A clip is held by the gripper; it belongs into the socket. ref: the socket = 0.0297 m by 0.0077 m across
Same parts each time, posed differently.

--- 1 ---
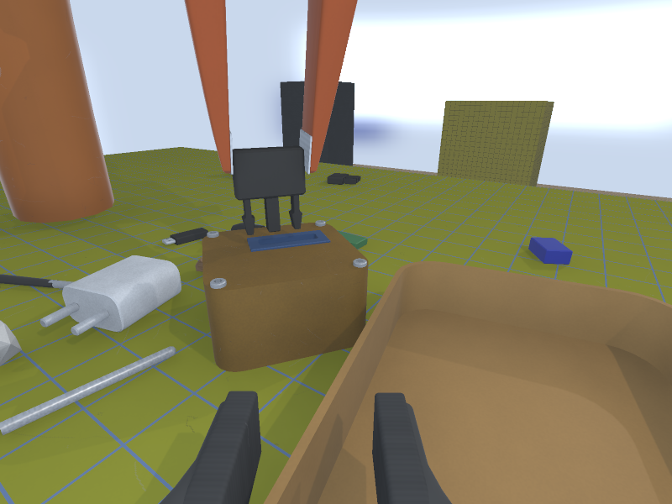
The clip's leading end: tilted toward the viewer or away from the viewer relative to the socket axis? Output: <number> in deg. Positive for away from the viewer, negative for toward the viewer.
0.0
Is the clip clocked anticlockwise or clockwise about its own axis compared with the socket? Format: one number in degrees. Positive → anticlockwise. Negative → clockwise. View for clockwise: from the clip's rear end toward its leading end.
0.9
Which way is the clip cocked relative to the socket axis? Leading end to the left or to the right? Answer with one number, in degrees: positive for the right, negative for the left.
0.8
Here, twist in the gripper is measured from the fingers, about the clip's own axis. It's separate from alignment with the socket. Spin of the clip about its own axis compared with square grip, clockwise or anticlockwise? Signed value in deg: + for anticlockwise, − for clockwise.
-0.2
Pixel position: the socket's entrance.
(288, 238)

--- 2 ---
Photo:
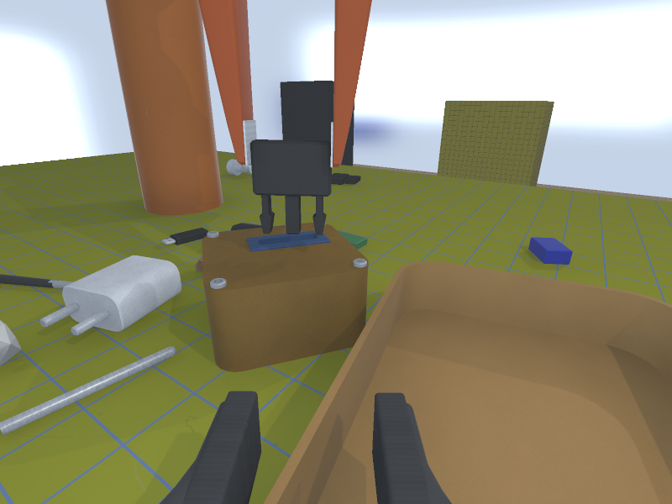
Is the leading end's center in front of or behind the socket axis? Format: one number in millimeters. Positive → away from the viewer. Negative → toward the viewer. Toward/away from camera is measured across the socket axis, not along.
-18.3
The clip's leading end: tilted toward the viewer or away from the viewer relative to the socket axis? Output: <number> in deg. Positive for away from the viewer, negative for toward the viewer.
-1.6
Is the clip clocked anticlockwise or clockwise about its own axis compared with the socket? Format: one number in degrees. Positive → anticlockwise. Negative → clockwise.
-21.2
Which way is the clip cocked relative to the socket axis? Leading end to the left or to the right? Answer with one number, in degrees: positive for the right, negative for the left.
-0.8
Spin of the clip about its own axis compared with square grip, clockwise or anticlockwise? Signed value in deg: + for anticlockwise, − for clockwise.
0.0
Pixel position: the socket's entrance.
(288, 238)

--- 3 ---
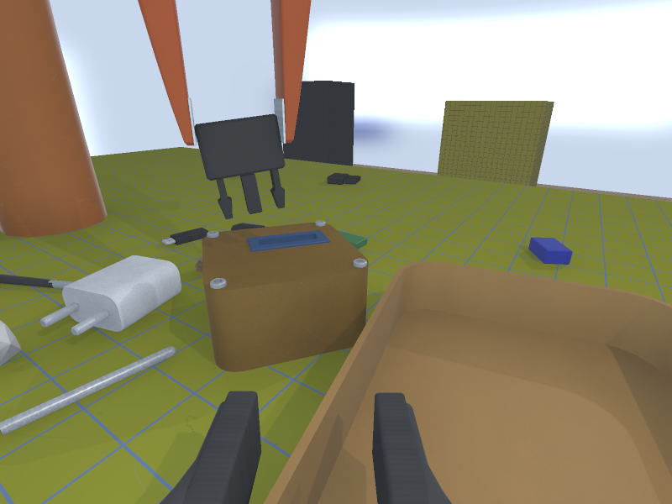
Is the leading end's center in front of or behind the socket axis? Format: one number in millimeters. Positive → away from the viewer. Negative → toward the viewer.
-12.3
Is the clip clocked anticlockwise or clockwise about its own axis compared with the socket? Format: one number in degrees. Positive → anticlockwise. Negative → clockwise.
0.0
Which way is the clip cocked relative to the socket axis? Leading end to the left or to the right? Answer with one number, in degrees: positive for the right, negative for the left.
7.1
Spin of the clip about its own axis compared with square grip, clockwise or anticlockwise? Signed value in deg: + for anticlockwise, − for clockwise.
-0.1
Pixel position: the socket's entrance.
(288, 238)

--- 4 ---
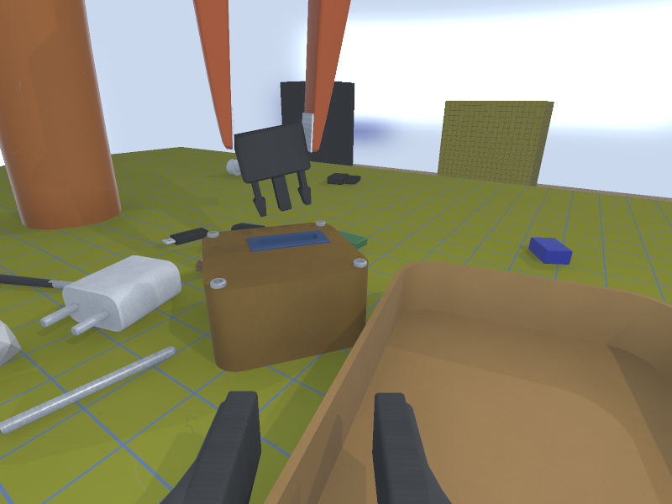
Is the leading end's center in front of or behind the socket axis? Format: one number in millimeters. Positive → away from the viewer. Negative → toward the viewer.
6.5
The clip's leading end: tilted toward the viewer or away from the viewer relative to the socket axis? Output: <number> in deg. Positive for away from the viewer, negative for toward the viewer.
0.7
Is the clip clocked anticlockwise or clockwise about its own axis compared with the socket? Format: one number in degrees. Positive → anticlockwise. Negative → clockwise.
0.0
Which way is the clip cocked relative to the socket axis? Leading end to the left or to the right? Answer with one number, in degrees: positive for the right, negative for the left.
9.9
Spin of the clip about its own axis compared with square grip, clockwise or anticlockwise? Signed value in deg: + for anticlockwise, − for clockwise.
-0.2
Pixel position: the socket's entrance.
(288, 238)

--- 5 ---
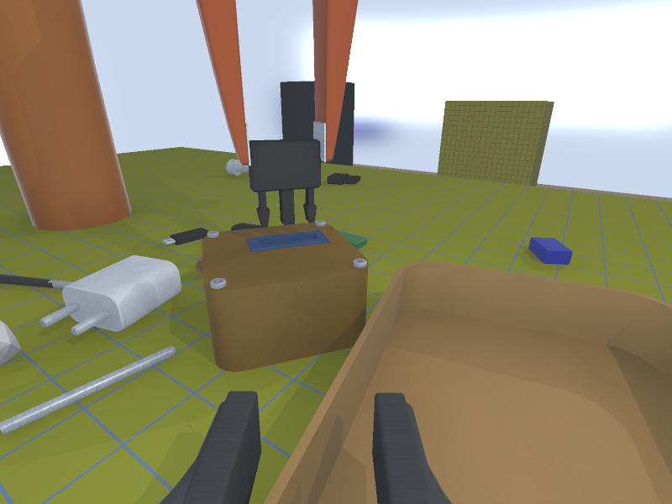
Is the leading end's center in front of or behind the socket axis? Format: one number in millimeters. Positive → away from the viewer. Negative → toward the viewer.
0.0
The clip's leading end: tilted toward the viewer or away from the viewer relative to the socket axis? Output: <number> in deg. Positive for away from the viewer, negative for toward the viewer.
0.0
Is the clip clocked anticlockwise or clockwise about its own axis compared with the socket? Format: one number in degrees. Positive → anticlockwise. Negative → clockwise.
0.0
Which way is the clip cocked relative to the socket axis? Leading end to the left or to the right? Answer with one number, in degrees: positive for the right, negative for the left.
0.0
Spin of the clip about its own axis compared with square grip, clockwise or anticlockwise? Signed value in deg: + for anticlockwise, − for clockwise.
0.0
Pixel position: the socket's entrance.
(288, 238)

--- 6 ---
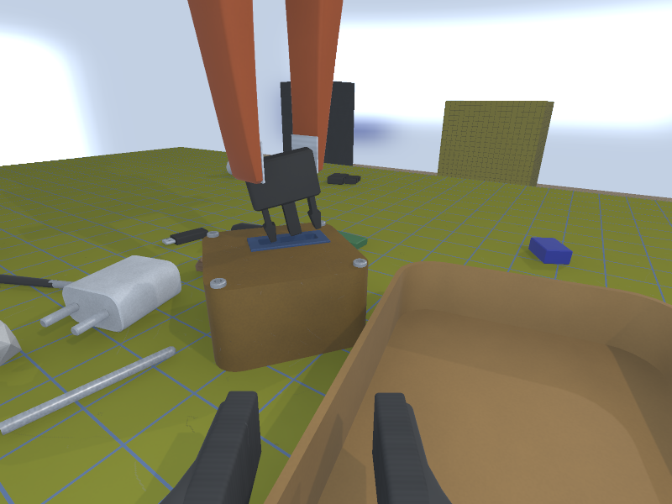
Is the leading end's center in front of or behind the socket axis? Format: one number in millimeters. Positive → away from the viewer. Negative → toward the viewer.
1.0
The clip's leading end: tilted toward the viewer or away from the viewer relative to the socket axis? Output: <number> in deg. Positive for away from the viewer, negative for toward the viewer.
4.2
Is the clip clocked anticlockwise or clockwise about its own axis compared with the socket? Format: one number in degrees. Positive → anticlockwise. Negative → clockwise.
-1.3
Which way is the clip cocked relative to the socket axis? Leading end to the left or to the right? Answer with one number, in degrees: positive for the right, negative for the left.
10.7
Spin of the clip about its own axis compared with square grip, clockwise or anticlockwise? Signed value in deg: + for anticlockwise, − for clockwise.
-30.5
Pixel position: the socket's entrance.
(288, 238)

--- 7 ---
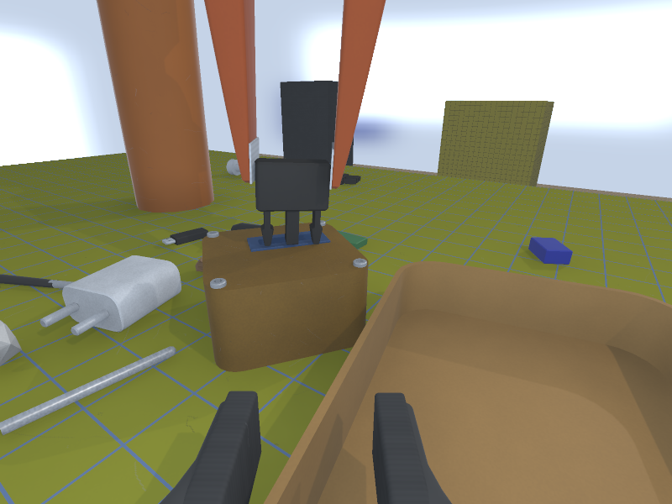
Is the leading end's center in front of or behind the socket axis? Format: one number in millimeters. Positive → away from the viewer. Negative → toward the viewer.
-7.2
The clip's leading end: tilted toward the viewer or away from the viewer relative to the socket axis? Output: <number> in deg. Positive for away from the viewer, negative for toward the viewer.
4.0
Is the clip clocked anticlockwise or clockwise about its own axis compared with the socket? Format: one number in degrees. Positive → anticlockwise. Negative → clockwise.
-6.3
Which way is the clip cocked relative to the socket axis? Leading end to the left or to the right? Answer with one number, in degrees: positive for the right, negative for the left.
-3.2
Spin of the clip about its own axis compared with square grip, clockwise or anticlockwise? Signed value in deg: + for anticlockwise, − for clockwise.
12.7
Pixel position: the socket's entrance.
(288, 238)

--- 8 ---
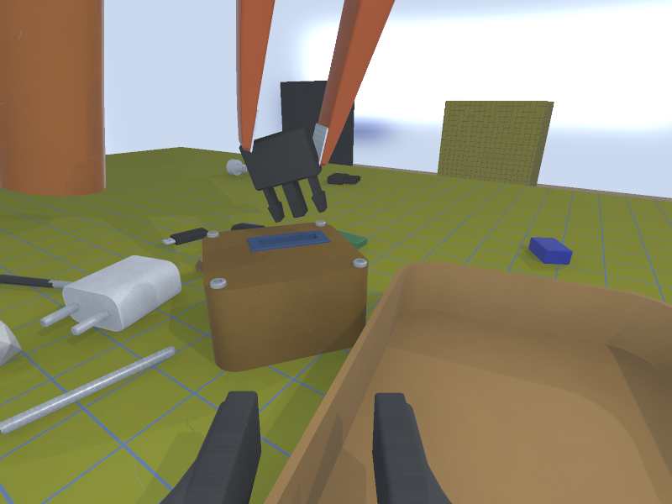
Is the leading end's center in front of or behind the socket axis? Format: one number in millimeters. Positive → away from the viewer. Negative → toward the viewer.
-1.4
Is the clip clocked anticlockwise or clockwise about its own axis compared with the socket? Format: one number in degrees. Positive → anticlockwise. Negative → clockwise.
-31.5
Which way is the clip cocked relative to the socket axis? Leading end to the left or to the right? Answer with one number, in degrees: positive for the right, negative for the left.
17.4
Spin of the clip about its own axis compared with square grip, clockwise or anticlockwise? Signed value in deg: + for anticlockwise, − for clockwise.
-33.8
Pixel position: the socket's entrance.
(288, 238)
